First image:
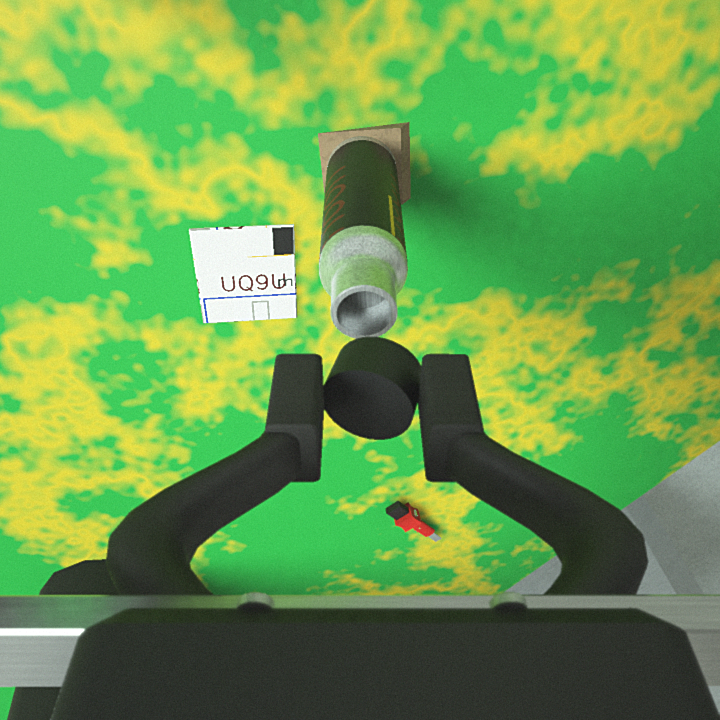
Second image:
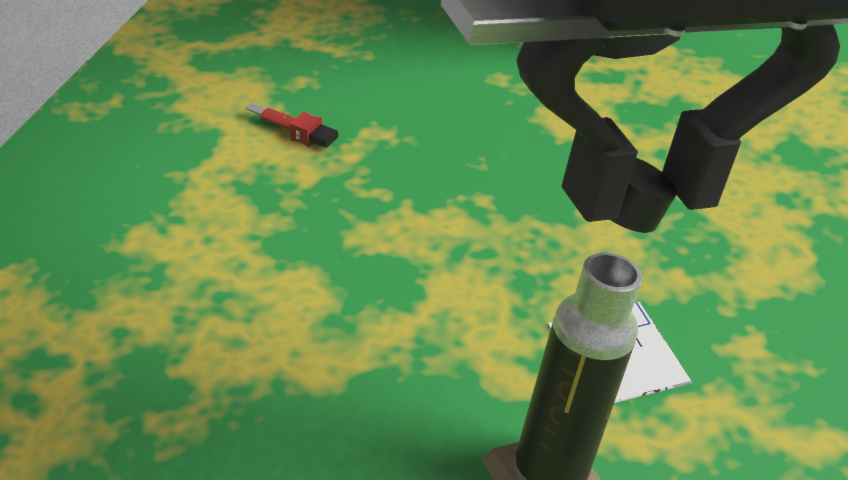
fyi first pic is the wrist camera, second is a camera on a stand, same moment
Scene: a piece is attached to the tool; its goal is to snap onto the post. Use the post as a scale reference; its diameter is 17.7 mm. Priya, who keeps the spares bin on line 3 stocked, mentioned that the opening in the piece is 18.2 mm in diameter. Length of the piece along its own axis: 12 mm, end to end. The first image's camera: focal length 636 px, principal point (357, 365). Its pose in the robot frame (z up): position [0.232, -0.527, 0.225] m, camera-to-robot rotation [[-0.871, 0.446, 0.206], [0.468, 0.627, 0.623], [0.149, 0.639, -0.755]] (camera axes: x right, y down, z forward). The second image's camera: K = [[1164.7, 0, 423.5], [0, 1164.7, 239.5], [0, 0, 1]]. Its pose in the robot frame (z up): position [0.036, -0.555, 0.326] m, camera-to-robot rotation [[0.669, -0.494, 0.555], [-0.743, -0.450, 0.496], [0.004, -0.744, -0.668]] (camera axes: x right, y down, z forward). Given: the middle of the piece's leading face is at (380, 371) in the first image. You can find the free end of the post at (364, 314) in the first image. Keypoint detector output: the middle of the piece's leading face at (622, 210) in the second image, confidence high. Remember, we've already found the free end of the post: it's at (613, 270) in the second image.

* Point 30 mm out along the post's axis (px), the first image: (365, 392)
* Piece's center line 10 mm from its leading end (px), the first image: (368, 400)
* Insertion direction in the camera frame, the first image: [0.00, -0.65, 0.76]
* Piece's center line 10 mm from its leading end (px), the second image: (639, 181)
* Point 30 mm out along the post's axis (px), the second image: (638, 188)
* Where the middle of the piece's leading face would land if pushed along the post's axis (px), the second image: (603, 273)
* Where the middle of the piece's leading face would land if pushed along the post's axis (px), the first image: (377, 312)
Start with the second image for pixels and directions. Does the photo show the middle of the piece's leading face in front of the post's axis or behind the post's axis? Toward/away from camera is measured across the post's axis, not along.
In front
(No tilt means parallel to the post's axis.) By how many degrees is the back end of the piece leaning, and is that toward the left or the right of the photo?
12°, toward the right.
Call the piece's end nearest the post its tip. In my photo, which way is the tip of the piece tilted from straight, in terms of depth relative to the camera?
Toward the camera
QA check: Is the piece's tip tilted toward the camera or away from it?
The tip is tilted 11° toward the camera.
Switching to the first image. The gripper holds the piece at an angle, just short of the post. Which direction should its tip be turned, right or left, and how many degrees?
Left, 16 degrees
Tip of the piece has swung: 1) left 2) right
2
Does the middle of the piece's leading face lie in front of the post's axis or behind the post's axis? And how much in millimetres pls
In front, 0.3 mm
